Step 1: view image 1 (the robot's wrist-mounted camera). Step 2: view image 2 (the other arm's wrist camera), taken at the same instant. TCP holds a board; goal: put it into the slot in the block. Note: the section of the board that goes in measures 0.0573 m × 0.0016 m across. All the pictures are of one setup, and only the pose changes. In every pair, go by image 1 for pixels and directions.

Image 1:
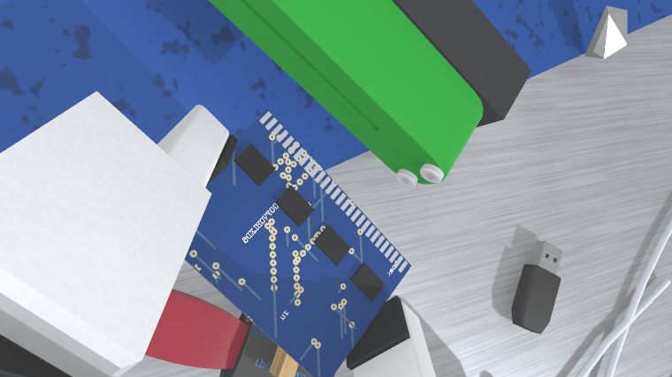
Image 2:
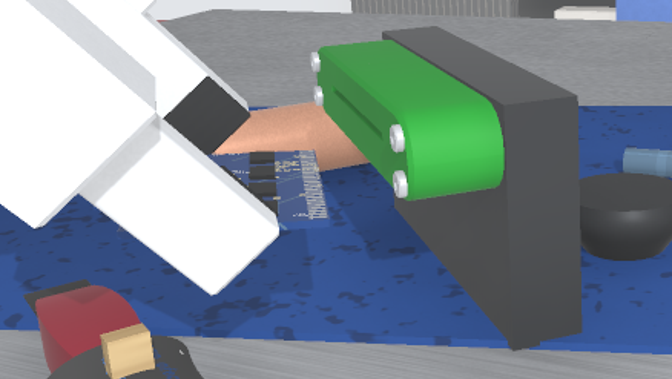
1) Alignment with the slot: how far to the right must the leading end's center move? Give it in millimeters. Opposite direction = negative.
-31

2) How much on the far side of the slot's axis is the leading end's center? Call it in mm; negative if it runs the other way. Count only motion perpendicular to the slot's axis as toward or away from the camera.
15

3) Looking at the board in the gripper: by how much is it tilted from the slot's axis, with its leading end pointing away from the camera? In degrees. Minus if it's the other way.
5
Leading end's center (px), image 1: (342, 191)
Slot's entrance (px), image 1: (291, 47)
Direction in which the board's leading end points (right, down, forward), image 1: [0.62, -0.71, 0.33]

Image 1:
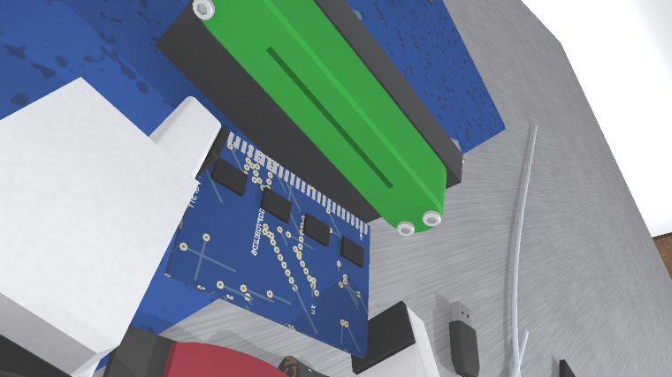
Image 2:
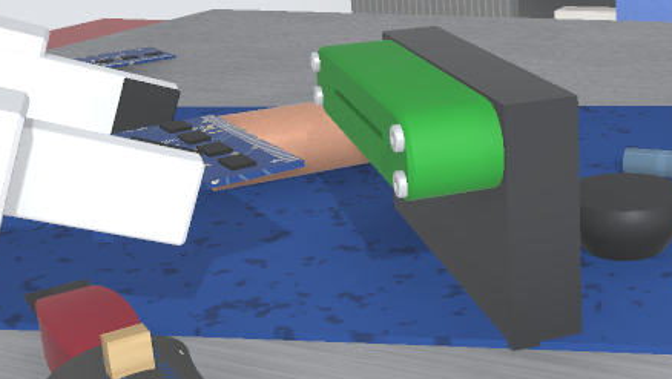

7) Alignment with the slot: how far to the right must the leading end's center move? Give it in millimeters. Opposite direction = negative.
2

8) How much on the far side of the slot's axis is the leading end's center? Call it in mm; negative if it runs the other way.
3

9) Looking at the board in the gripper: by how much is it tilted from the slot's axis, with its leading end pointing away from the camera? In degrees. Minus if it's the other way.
-8
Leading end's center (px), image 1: (300, 180)
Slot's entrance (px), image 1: (334, 123)
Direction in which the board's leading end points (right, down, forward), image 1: [0.11, -0.83, 0.54]

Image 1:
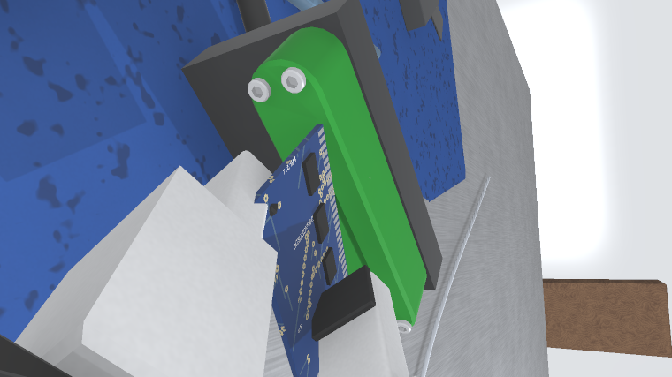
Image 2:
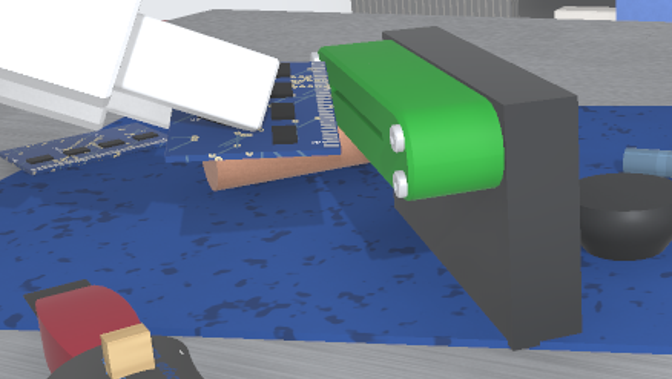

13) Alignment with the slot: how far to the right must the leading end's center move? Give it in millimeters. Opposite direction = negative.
4

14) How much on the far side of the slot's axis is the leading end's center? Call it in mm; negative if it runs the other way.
-6

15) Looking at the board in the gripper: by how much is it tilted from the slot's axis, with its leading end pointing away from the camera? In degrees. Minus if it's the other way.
8
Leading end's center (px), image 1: (336, 219)
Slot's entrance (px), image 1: (347, 228)
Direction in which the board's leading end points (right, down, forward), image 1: [0.38, -0.55, 0.74]
